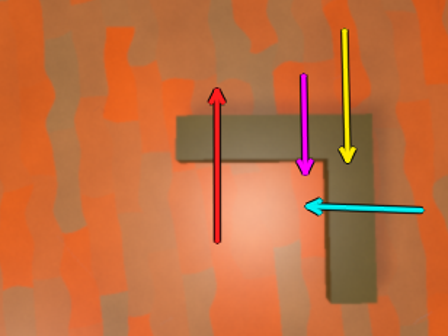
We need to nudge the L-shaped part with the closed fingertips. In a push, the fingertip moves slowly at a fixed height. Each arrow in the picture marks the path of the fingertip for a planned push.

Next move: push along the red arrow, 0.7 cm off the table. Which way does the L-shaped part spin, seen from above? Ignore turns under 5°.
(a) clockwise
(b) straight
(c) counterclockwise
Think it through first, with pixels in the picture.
The push goes from [217, 241] to [216, 90].
In the picture, it goes mostly up.
The center of mass is at [304, 176].
The push's line passes left of the center of mass.
Pushing up, left of the center of mass, turns it clockwise.
Answer: a
